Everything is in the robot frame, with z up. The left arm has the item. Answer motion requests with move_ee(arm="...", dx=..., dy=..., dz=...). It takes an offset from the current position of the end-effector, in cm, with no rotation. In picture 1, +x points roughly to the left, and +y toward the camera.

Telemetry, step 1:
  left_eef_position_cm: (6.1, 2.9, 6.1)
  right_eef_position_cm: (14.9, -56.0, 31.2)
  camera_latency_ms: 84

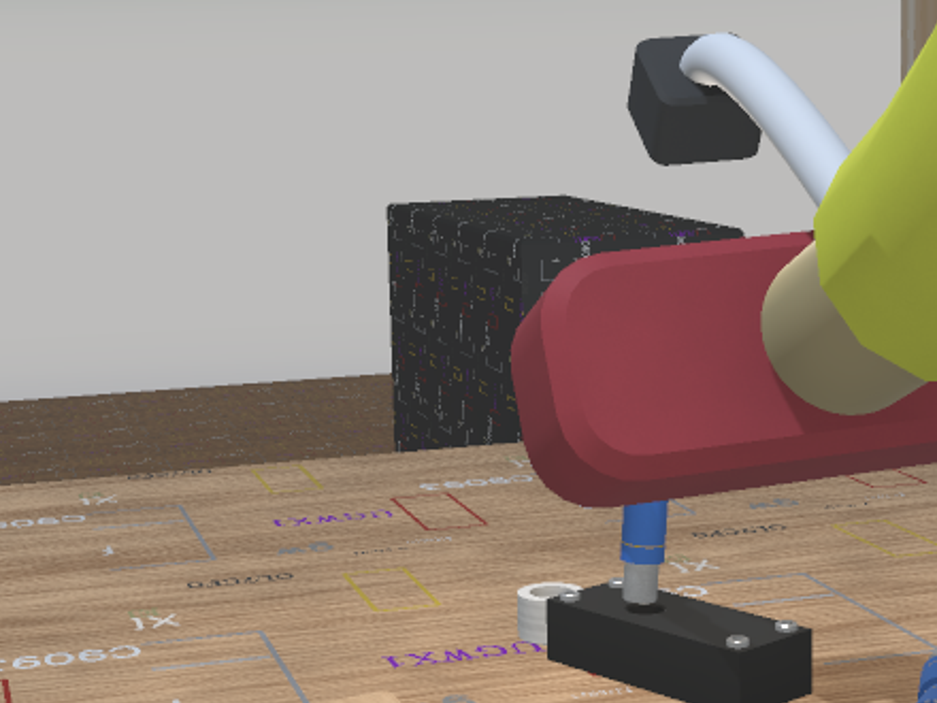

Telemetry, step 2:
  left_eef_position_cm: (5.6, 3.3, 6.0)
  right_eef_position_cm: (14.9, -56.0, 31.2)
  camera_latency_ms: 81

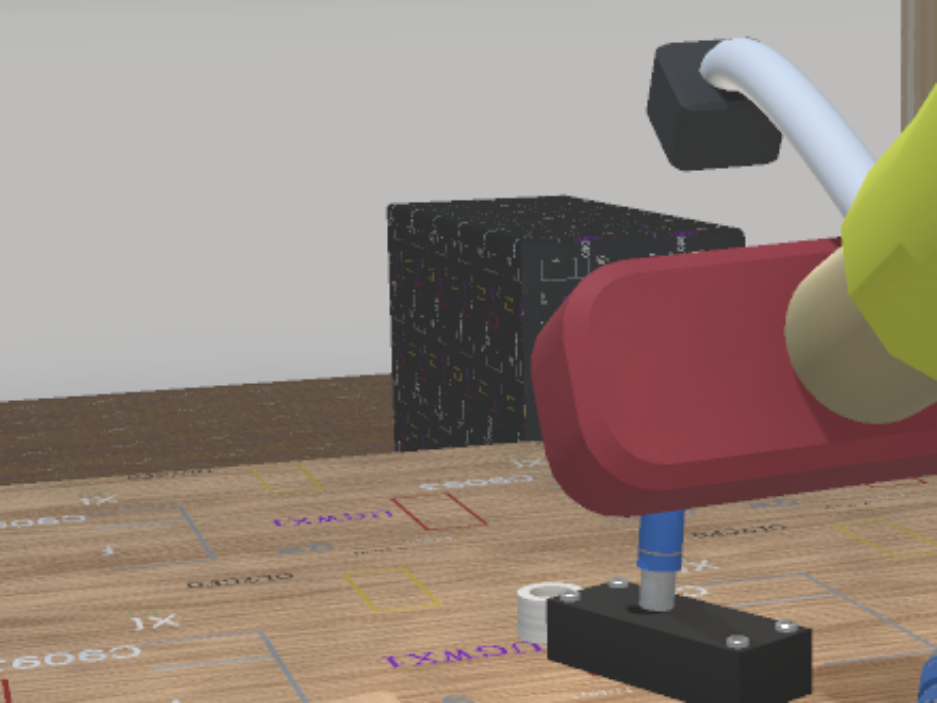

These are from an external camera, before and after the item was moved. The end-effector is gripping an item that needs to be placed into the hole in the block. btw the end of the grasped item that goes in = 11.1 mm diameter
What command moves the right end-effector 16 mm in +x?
move_ee(arm="right", dx=1.6, dy=0.0, dz=0.0)
